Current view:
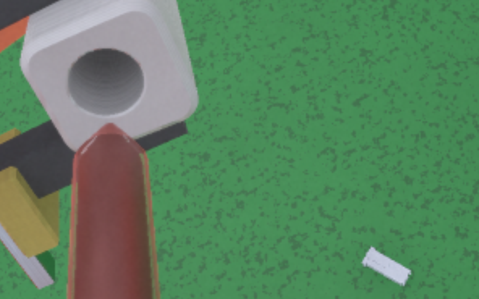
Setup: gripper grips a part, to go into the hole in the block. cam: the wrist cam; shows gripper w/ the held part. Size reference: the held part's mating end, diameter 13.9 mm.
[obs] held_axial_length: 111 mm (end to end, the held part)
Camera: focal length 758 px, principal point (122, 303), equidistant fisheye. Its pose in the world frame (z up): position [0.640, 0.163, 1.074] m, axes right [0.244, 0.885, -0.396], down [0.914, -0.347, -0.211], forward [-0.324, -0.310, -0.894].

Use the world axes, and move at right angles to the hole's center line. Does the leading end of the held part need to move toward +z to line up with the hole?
yes

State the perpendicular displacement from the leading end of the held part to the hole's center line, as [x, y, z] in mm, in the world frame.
[-2.2, 1.6, 3.9]

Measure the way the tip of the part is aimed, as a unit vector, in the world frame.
[-0.88, 0.00, -0.48]

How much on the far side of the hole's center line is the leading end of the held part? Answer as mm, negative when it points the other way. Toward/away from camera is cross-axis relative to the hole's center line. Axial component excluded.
5

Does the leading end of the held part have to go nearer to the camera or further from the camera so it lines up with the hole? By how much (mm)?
nearer, 5 mm

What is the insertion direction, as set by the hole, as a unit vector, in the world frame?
[-0.88, 0.00, -0.48]
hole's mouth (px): (106, 83)
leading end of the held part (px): (110, 130)
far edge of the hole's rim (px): (106, 116)
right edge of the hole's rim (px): (144, 83)
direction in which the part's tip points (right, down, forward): [-0.02, -0.70, 0.71]
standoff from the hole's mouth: 11 mm
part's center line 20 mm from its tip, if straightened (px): (111, 189)
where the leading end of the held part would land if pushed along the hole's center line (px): (109, 103)
